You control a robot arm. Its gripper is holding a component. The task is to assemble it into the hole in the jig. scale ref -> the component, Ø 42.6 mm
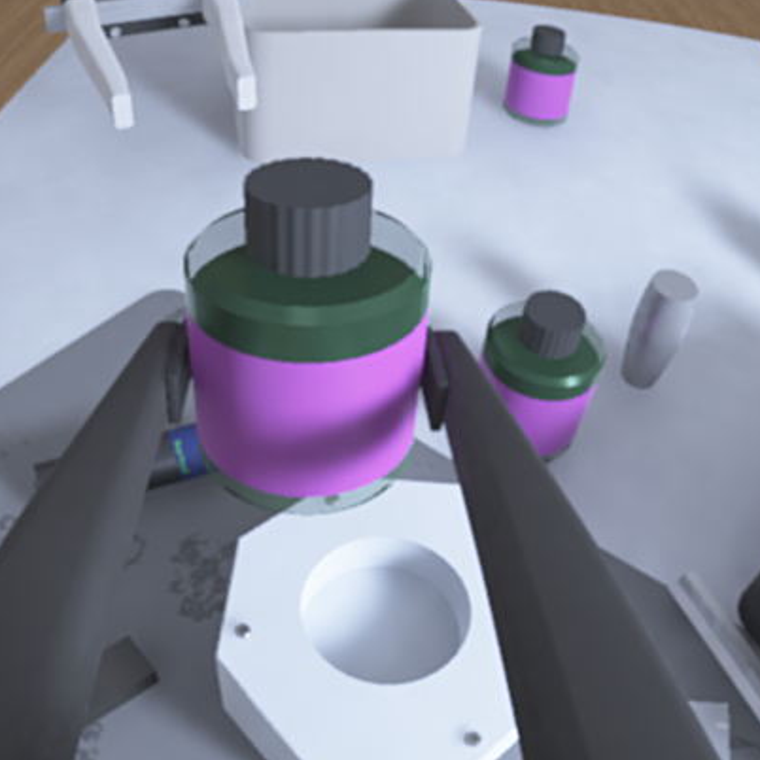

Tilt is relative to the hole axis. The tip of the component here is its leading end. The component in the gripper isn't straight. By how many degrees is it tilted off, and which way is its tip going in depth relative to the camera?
9°, tip toward the camera

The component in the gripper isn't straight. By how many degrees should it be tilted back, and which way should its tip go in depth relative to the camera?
9°, tip away from the camera

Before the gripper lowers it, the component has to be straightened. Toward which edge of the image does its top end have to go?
Right

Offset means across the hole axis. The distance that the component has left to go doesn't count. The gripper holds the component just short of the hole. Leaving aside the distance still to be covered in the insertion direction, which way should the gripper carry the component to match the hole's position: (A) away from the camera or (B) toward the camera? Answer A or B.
B

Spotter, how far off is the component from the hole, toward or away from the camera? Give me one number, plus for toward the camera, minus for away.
-4.2 mm

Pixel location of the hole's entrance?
(387, 607)

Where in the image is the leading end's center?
(305, 444)

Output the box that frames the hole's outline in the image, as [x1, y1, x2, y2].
[301, 537, 471, 685]

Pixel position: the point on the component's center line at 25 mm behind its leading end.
(306, 343)

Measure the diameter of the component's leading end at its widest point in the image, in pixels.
191 px

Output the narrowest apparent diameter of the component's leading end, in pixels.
128 px

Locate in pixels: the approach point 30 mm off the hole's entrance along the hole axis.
(402, 548)

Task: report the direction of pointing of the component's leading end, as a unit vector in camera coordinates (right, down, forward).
[0.00, 0.88, 0.48]

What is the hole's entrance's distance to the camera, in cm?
20.7 cm

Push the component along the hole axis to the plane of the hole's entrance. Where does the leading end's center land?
(298, 581)

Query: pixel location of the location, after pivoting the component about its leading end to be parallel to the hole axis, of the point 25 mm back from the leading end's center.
(309, 357)
